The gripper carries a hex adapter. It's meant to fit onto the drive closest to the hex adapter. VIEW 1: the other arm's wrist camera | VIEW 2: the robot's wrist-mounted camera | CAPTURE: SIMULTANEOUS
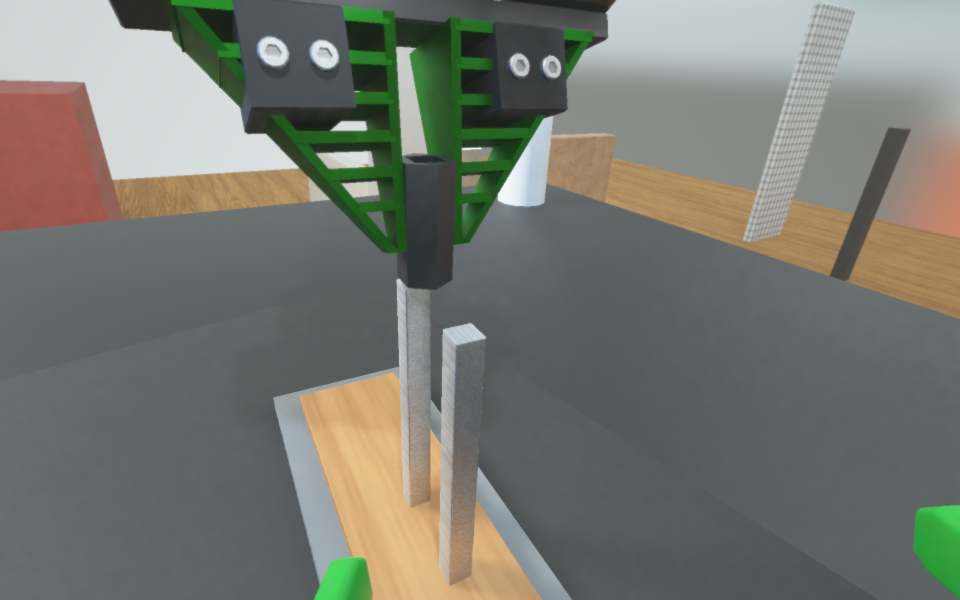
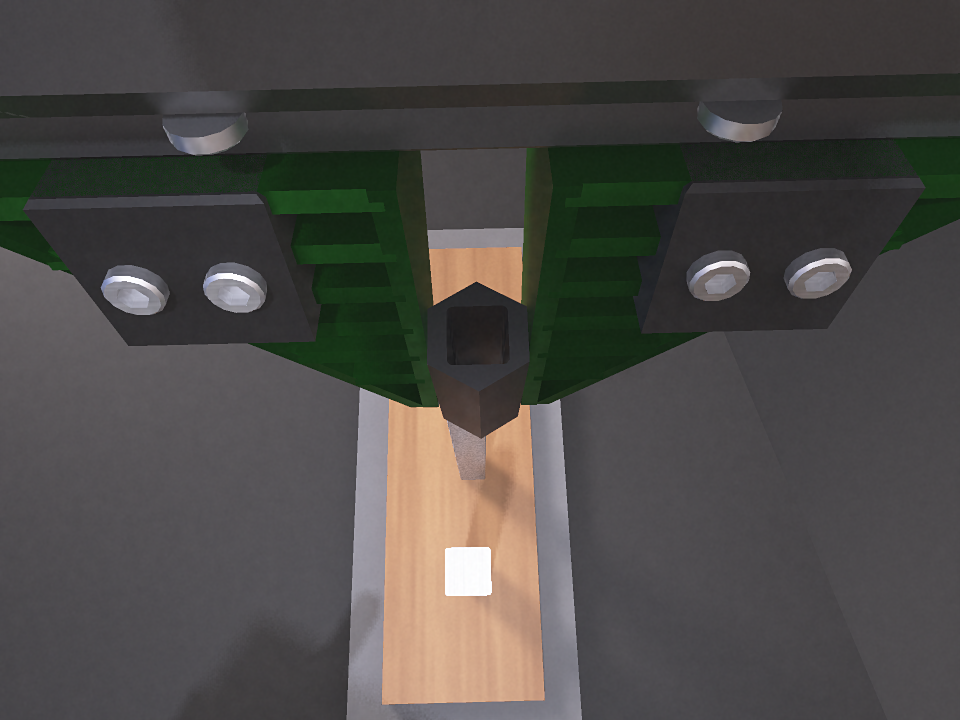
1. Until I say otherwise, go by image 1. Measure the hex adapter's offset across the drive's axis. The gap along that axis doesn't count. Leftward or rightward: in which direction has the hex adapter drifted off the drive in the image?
Rightward

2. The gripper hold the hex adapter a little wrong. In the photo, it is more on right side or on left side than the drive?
Right side
